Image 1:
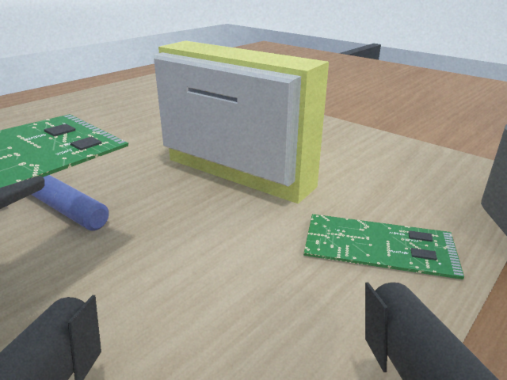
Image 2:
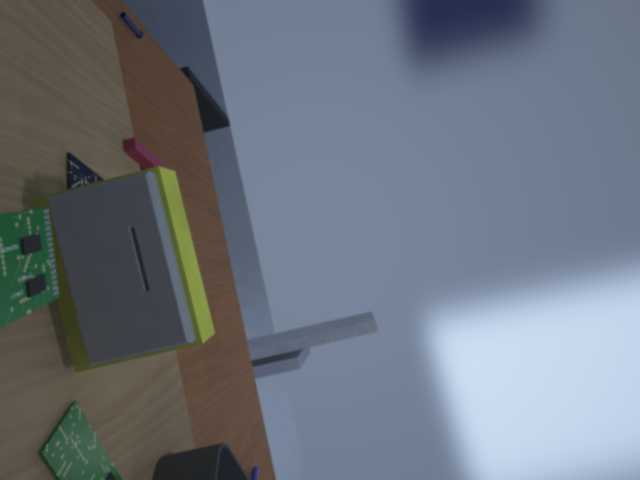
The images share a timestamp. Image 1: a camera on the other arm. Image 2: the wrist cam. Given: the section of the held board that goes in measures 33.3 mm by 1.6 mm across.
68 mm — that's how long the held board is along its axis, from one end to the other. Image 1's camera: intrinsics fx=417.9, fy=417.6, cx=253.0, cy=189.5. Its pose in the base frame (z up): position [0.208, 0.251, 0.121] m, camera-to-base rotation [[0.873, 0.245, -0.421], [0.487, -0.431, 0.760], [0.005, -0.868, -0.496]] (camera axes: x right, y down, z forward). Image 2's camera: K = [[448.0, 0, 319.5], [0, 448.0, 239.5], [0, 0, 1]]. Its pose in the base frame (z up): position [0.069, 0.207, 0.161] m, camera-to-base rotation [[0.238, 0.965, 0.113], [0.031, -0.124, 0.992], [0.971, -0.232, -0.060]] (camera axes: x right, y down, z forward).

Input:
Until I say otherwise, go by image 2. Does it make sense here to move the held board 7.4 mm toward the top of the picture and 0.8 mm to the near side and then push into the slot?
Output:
No. That move goes the wrong way. Swing the held board's back end 7° toward the top of the picture and 7° to the far side, pivoting on its leading end. Roll it 12° counterclockwise, as seen from its back end. Move the held board 7.4 mm toward the bottom of the picture and 0.8 mm to the near side. Then guide it straight in.
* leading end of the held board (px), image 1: (98, 129)
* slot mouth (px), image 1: (211, 94)
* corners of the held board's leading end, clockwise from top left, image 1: (70, 113), (129, 142), (128, 146), (70, 117)
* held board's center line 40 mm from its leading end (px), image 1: (12, 154)
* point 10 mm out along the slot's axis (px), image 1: (198, 99)
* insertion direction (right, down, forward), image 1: [0.57, -0.41, 0.72]
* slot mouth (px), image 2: (139, 258)
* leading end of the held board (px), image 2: (52, 252)
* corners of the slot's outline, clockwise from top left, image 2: (129, 227), (133, 226), (149, 290), (145, 290)
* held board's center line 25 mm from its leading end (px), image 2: (12, 266)
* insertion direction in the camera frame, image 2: [0.05, -0.03, 1.00]
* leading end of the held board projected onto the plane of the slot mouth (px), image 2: (135, 244)
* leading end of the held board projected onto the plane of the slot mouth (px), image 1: (200, 92)

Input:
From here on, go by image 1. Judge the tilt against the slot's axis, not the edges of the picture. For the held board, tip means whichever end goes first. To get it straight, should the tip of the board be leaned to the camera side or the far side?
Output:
Lean it 10° to the camera side.

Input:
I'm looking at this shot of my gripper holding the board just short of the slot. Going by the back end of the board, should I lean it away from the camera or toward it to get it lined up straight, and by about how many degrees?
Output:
Away from the camera, 10°
